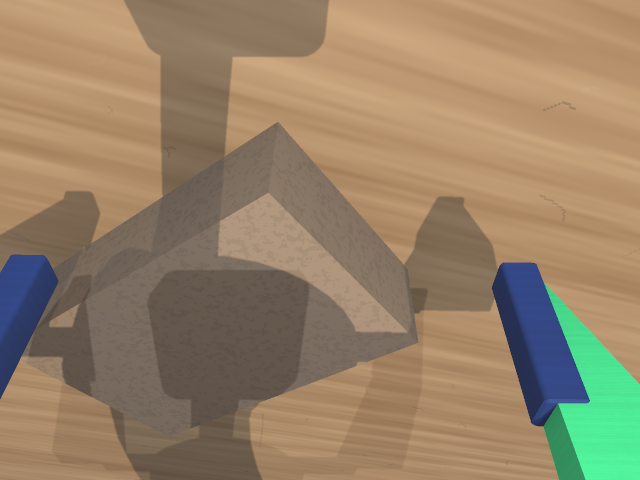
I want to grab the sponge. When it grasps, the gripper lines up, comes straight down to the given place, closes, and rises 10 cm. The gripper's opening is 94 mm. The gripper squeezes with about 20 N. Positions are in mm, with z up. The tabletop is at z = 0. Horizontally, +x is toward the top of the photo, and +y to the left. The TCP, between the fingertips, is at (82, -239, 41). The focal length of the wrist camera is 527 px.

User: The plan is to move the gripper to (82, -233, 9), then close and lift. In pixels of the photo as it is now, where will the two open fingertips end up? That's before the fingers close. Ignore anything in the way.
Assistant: (77, 175) and (443, 181)

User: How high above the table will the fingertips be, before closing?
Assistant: 9 mm

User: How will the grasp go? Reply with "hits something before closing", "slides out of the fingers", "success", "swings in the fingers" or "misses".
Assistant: slides out of the fingers

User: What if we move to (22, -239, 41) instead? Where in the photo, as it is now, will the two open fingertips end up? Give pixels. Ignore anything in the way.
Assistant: (125, 409) and (447, 414)
